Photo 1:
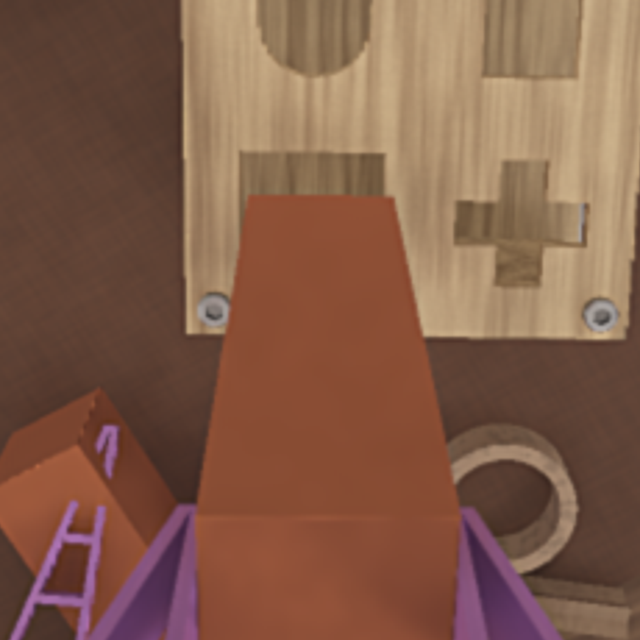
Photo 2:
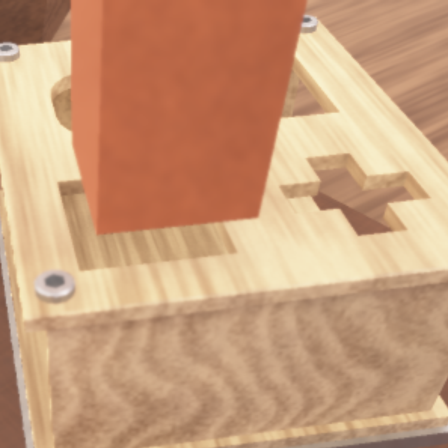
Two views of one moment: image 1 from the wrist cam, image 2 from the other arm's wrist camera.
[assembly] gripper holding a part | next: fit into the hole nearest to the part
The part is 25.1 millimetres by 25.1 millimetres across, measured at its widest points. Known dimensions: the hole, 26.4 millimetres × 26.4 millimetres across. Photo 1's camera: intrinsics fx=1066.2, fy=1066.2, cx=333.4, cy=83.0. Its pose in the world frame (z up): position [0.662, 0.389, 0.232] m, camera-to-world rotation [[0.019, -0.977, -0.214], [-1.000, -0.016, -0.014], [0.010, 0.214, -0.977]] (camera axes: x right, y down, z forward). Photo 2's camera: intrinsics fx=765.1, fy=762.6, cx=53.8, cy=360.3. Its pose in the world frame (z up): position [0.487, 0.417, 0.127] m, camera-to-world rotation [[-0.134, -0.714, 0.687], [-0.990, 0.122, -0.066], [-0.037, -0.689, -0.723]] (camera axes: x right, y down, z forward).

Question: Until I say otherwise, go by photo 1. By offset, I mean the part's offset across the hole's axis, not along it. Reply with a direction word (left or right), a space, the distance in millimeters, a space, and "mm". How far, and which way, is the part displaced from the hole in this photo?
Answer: right 2 mm
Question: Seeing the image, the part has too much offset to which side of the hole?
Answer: The right
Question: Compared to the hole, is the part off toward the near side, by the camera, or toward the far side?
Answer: Toward the far side, 4 mm.
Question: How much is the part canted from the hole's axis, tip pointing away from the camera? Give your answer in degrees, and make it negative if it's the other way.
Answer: -2
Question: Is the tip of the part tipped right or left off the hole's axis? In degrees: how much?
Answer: 1° left
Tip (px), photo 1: [319, 262]
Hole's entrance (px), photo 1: [311, 221]
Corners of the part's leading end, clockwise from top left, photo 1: [247, 193], [393, 195], [389, 327], [248, 326]
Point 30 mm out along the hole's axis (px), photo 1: [309, 287]
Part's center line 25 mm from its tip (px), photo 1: [321, 330]
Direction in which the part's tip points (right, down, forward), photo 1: [-0.02, -0.25, 0.97]
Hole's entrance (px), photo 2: [141, 215]
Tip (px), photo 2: [159, 179]
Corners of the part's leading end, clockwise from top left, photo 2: [71, 144], [213, 130], [258, 219], [96, 236]
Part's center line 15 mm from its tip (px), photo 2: [167, 94]
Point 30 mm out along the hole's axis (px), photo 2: [151, 46]
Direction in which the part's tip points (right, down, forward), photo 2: [0.02, 0.66, 0.75]
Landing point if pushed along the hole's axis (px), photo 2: [155, 227]
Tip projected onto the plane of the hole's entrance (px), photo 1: [320, 242]
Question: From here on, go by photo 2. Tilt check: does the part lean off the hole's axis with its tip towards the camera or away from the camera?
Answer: Away
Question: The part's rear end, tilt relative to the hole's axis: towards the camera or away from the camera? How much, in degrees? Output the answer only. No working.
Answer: 2° towards
